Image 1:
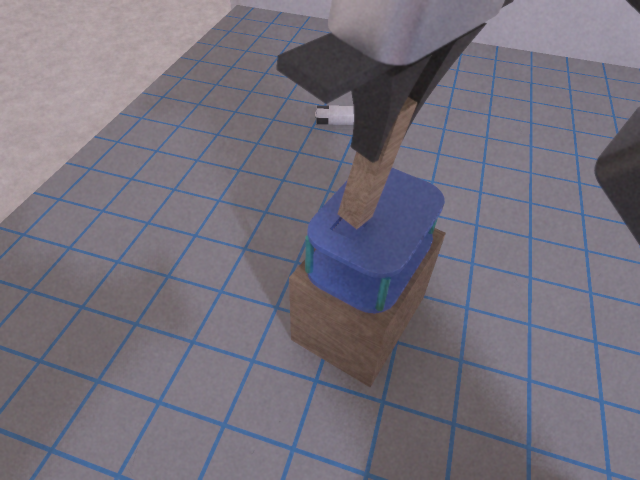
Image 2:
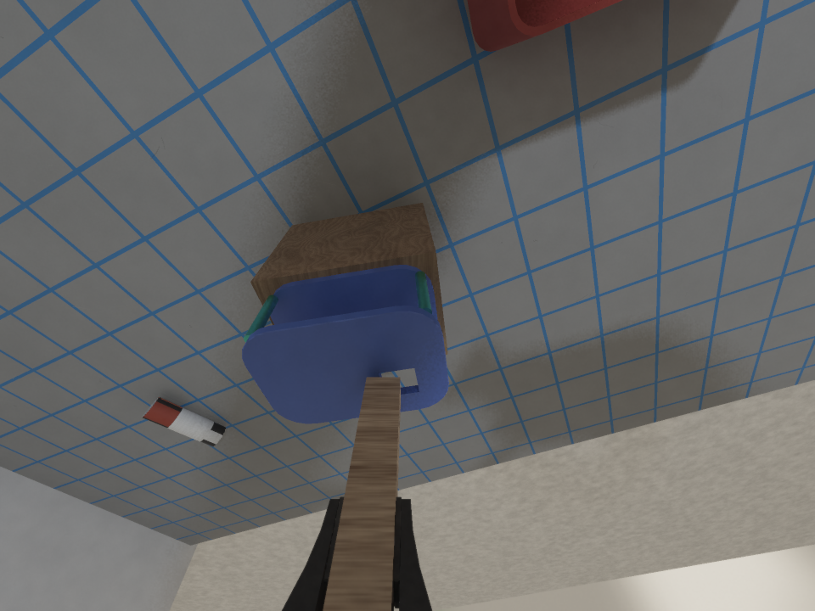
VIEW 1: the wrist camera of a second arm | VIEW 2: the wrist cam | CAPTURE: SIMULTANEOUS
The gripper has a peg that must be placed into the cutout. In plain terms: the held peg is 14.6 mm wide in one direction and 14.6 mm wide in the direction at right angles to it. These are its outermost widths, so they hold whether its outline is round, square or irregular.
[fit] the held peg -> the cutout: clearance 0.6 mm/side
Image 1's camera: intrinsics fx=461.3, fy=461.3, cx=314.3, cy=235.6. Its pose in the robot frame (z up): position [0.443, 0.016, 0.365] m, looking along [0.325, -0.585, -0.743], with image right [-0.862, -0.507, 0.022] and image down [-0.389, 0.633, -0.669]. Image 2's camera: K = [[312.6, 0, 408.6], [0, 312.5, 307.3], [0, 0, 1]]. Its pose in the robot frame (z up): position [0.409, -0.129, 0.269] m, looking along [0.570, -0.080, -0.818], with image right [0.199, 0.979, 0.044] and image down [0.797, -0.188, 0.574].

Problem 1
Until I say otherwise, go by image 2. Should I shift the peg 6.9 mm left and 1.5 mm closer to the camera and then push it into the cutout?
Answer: Not yet. That move goes the wrong way. Tilt the peg's back end 3 deg right and 8 deg farther from the camera, pivoting on its tip. Roll it 9 deg counterclockwise, as seen from its back end. Shift the peg 6.9 mm right and 1.5 mm closer to the camera. Then push it straight in.
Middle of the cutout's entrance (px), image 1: (348, 226)
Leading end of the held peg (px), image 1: (354, 215)
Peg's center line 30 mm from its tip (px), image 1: (367, 178)
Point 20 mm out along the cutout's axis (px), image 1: (351, 200)
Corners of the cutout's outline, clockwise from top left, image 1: (343, 212), (367, 223), (353, 240), (329, 229)
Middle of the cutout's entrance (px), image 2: (399, 382)
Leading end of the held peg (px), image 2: (384, 389)
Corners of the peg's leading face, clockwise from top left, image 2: (366, 376), (400, 376), (400, 402), (368, 402)
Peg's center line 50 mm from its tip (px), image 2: (372, 503)
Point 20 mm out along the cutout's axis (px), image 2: (400, 421)
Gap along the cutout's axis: 2.5 mm
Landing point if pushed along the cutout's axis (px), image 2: (384, 385)
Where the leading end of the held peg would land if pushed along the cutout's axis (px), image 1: (354, 218)
